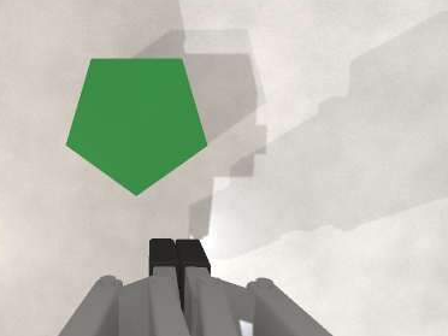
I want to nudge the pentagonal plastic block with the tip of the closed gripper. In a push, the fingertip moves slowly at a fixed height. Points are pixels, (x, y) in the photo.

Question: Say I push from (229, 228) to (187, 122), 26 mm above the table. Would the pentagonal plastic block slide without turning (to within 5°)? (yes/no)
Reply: no
